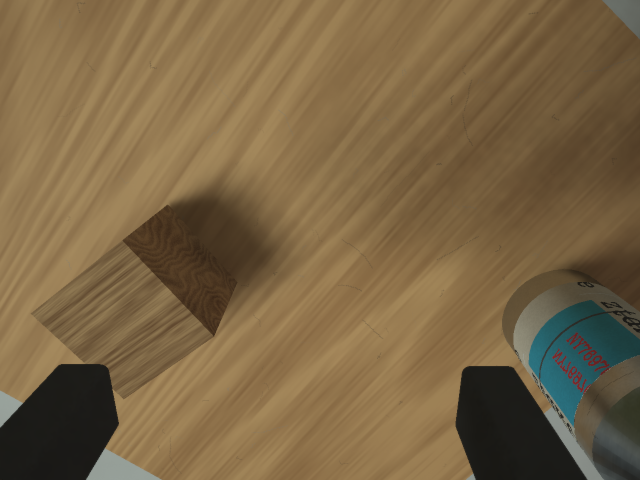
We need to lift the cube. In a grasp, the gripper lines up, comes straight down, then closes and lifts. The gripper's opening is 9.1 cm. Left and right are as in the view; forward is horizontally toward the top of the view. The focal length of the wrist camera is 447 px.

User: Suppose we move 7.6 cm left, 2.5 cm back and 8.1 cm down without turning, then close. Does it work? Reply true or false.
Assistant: true

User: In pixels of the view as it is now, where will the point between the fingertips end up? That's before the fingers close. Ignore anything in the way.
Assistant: (135, 323)

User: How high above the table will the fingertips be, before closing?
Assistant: 2.9 cm

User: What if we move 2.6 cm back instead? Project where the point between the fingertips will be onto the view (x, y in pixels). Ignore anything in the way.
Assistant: (288, 474)

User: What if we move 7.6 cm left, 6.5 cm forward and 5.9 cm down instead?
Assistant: (72, 122)
